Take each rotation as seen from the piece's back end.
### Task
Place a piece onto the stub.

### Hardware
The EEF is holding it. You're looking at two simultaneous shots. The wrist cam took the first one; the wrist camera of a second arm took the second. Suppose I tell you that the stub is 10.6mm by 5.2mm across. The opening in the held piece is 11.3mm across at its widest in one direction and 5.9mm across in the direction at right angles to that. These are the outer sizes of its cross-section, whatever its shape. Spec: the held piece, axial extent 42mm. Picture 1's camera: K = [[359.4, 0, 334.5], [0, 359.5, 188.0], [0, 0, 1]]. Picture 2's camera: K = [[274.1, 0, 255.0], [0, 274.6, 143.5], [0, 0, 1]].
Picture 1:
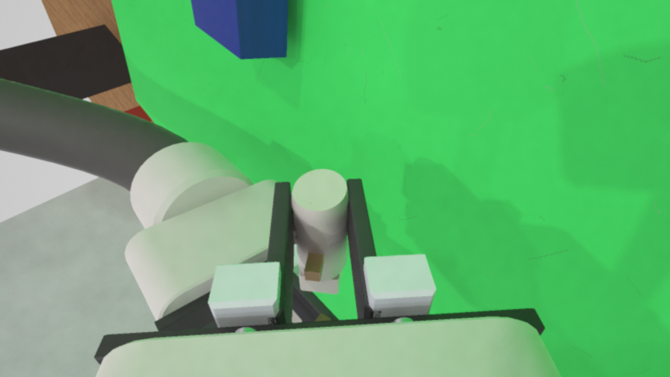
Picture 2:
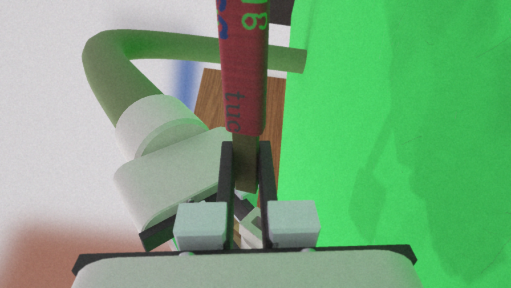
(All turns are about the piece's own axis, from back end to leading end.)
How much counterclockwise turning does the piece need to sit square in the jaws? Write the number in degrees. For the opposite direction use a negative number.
12
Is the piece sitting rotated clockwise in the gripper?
Yes
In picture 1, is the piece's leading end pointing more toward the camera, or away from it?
Away
